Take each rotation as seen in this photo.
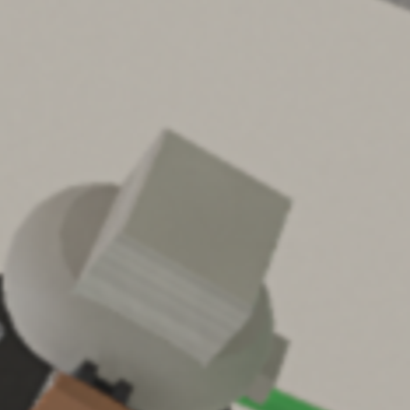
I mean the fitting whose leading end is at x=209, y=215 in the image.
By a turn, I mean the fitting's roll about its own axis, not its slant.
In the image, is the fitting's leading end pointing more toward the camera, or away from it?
toward
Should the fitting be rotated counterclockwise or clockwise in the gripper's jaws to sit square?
clockwise
